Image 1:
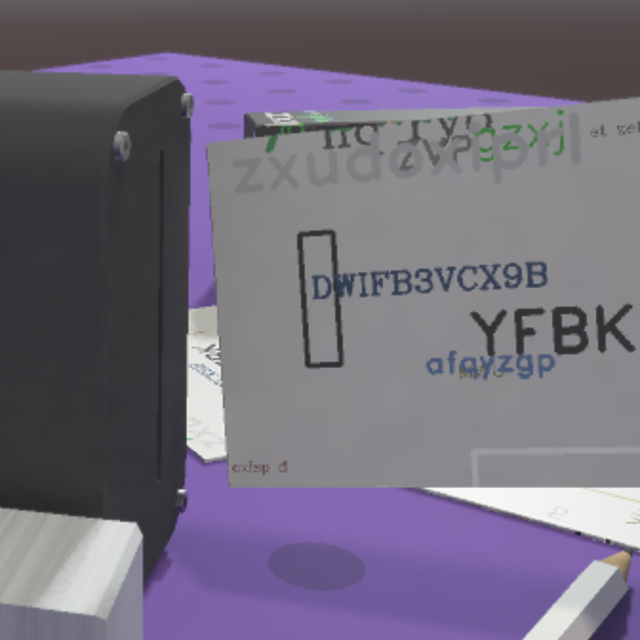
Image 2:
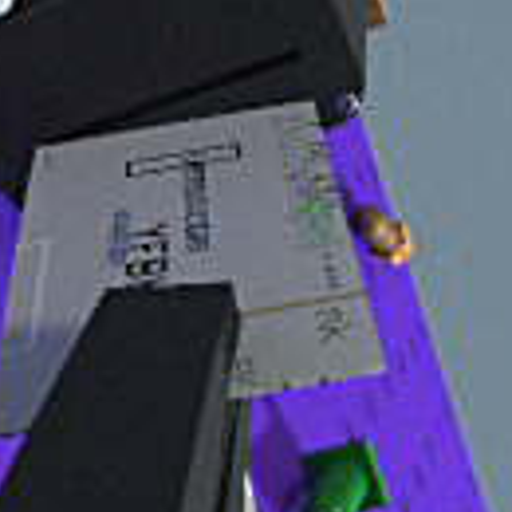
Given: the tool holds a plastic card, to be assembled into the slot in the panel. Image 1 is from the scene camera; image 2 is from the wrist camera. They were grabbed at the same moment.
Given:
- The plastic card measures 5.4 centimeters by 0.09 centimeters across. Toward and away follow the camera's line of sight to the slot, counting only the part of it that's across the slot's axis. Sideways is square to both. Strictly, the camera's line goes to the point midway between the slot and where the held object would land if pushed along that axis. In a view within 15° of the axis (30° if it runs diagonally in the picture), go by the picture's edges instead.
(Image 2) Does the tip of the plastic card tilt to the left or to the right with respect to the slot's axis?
Left
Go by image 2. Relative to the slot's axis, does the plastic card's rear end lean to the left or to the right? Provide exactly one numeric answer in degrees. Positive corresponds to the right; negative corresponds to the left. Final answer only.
7
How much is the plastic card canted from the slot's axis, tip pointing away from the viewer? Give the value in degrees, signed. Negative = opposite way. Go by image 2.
6
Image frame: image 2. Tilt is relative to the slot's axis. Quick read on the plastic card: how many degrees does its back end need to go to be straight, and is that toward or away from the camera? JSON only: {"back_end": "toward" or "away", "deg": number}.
{"back_end": "away", "deg": 6}
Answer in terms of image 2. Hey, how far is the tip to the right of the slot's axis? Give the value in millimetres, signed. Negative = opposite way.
2.4
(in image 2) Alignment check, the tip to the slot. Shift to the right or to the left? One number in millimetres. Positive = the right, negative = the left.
-2.4
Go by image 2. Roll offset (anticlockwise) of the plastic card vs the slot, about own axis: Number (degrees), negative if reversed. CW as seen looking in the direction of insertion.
-15
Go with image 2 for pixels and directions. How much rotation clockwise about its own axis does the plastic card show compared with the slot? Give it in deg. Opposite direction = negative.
15
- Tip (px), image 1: [217, 315]
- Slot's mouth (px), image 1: [160, 323]
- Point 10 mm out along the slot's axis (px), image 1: [222, 329]
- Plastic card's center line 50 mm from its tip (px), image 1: [560, 297]
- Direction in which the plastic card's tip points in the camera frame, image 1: [-0.92, 0.06, 0.39]
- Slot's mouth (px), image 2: [168, 99]
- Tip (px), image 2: [174, 125]
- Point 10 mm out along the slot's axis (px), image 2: [161, 124]
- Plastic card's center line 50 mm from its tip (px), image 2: [177, 261]
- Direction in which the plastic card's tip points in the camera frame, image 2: [-0.23, -0.54, 0.81]
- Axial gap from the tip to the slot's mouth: 8.8 mm
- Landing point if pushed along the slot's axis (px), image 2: [179, 104]
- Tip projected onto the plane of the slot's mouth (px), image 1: [163, 309]
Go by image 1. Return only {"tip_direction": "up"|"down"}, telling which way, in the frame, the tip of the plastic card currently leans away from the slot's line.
{"tip_direction": "down"}
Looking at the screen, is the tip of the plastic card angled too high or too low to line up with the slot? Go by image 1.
Too low
